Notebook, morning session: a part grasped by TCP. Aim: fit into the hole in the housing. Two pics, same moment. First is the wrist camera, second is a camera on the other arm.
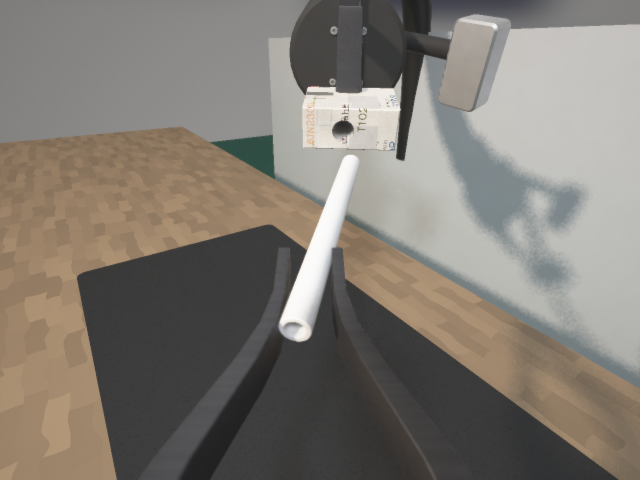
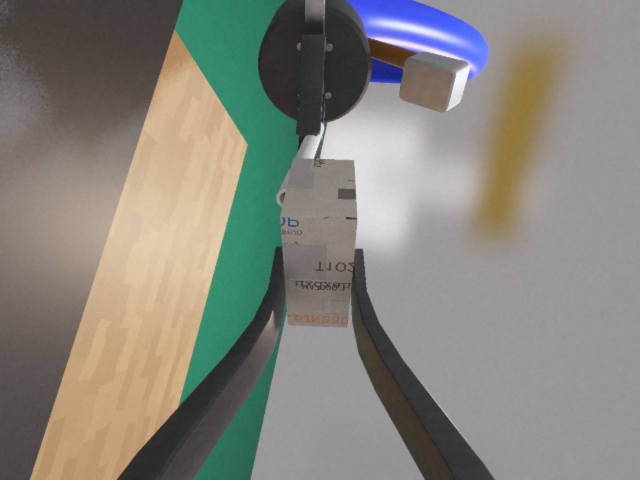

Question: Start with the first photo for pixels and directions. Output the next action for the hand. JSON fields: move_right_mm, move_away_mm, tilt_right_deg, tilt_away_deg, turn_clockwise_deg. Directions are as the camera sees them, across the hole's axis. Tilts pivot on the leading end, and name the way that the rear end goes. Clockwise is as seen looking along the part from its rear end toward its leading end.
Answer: {"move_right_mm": -3.5, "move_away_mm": -12.3, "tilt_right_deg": 8, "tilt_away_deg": 4, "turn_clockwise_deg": 0}
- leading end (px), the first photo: (350, 163)
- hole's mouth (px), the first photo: (343, 131)
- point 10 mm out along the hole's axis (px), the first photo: (342, 140)
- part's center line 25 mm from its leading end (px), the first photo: (342, 188)
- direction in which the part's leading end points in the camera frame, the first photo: [0.20, -0.56, 0.81]
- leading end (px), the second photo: (287, 199)
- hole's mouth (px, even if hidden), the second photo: (320, 220)
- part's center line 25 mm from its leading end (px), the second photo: (298, 173)
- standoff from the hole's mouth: 6.6 mm
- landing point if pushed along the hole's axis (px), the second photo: (285, 209)
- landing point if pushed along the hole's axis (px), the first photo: (350, 156)
